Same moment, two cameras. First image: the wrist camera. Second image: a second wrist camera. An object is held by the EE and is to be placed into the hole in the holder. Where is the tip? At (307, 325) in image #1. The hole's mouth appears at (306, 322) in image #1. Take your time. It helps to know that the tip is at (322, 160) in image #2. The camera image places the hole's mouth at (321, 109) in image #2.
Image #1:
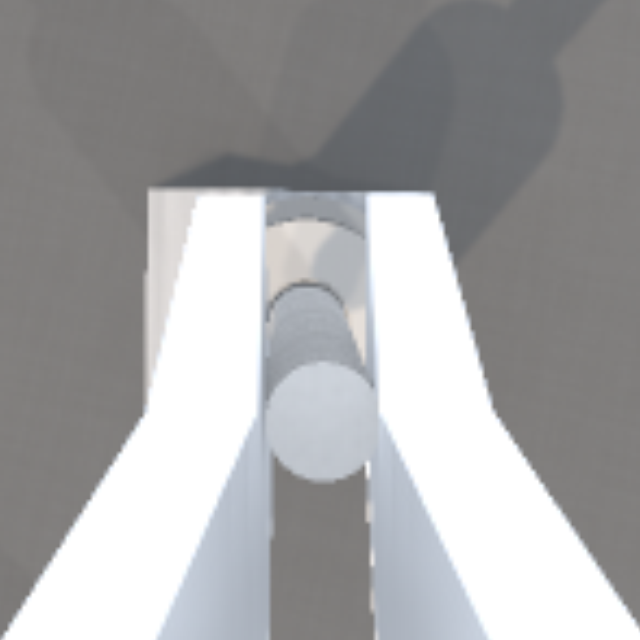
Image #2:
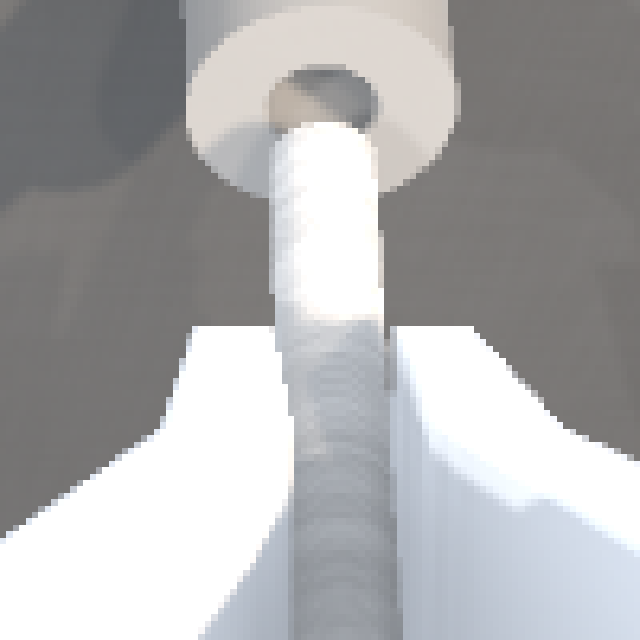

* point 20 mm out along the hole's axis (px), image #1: (305, 341)
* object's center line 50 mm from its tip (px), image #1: (322, 414)
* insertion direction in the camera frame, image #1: [0.03, 0.13, 0.99]
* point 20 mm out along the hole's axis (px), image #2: (336, 329)
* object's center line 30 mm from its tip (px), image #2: (336, 509)
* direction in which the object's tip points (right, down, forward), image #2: [0.02, -0.70, 0.72]
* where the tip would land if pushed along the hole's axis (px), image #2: (319, 110)
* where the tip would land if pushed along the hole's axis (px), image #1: (307, 321)
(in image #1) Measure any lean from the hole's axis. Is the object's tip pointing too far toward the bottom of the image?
No
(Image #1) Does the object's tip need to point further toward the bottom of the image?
Yes
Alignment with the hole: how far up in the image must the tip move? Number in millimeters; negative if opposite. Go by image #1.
-0.1
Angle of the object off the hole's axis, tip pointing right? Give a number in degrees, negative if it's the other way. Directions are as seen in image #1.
-1
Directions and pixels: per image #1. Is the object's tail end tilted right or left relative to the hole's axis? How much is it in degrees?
right, 1°
